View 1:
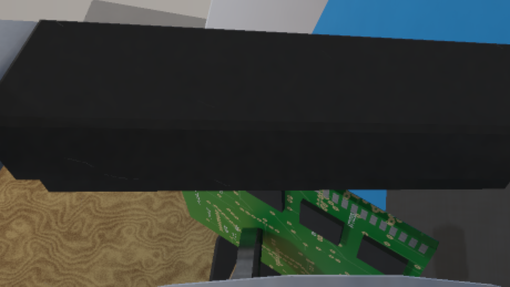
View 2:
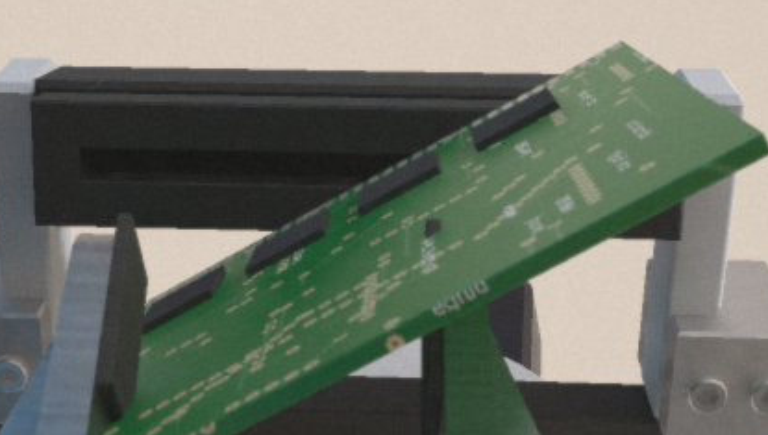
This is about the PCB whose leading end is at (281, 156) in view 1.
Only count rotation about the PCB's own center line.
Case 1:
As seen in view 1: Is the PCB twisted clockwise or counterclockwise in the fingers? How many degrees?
30.4 degrees clockwise
